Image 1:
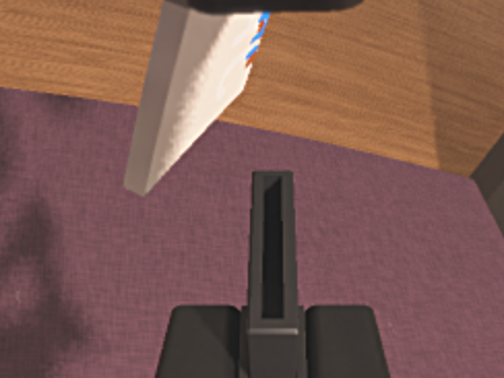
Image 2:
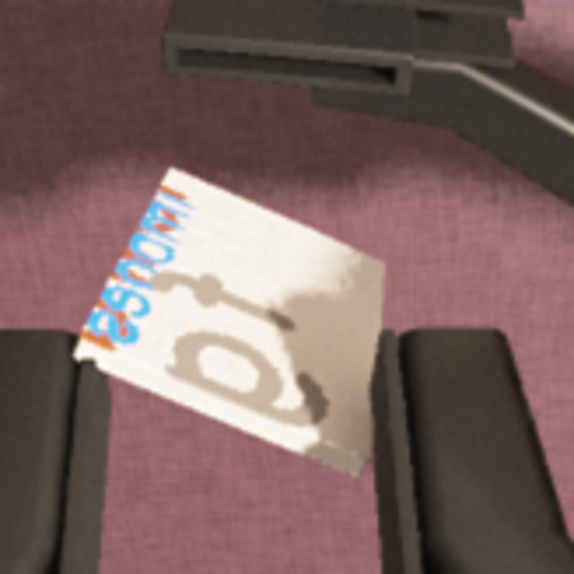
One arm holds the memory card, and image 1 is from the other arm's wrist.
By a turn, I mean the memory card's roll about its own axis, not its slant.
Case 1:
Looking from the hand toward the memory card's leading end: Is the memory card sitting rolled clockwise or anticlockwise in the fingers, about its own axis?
Clockwise

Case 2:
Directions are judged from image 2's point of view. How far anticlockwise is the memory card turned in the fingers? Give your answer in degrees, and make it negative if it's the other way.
-22

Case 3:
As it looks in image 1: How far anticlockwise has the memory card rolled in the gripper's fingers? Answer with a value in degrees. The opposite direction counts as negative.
-22

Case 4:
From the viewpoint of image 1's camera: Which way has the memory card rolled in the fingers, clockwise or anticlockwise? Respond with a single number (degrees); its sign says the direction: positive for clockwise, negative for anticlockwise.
+22
